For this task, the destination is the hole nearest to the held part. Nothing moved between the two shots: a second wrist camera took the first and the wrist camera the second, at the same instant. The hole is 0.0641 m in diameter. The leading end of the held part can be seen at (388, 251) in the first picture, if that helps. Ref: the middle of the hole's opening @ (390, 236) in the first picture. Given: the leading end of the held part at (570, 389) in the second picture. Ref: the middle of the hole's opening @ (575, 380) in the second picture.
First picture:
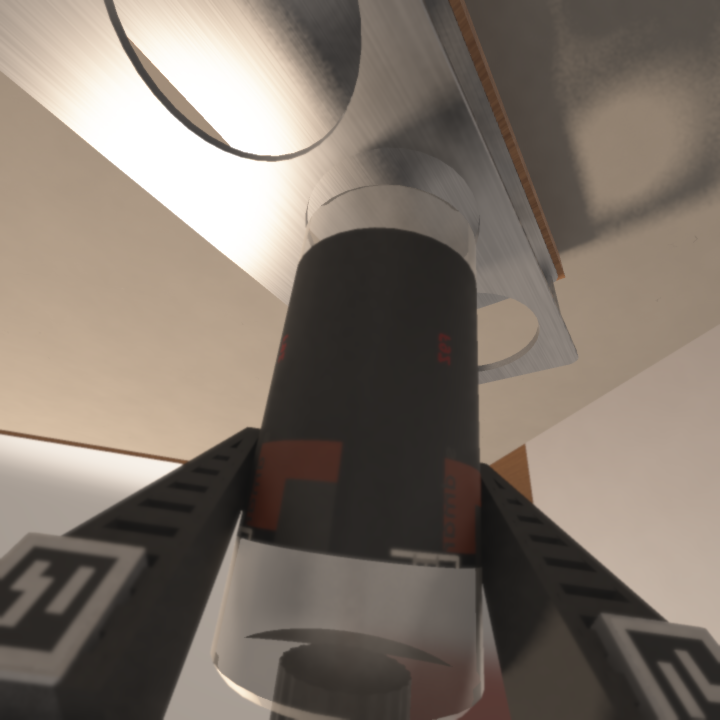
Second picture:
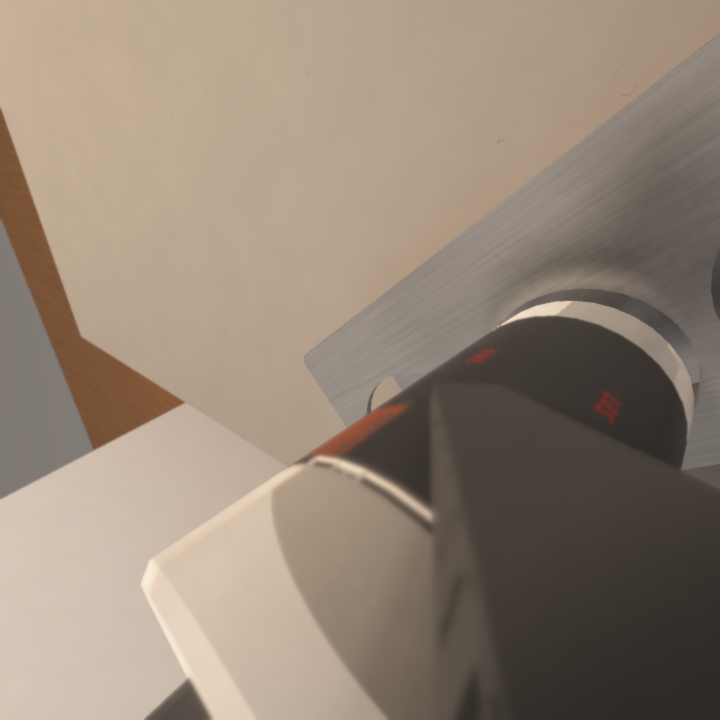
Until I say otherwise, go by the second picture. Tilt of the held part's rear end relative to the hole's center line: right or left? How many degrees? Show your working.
Leading end at (570, 389)
50 mm back along its center line: (506, 472)
If it were straight, that would be at (543, 485)
The difference has a component of 38.8 px left
At about 4.76 px/mm, that's 38.8 / 4.76 = 8.2 mm
Its rear end leans asin(8.2 / 50) = 9° that way, so its leading end points right
Answer: 9° left
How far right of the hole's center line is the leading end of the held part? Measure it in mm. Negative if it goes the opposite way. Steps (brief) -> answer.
Leading end at (570, 389), hole at (575, 380)
Gap along the axis ≈ 7.6 mm
Pushed straight in, it lands at (573, 379)
Its miss has a component of 2.2 px left
Scale that way ≈ 3.34 px/mm
Offset = 2.2 / 3.34 = 0.7 mm
Answer: -0.7
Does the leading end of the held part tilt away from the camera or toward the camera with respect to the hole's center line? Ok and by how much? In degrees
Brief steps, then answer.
Leading end at (570, 389)
50 mm back along its center line: (506, 472)
If it were straight, that would be at (543, 485)
The difference has a component of 1.7 px away from the camera
At about 3.22 px/mm, that's 1.7 / 3.22 = 0.5 mm
Its rear end leans asin(0.5 / 50) = 1° that way, so its leading end points toward the camera
Answer: 1° toward
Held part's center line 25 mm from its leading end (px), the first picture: (382, 309)
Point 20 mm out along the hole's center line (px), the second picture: (568, 408)
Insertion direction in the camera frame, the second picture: [0.55, -0.39, 0.74]
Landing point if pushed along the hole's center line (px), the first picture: (389, 237)
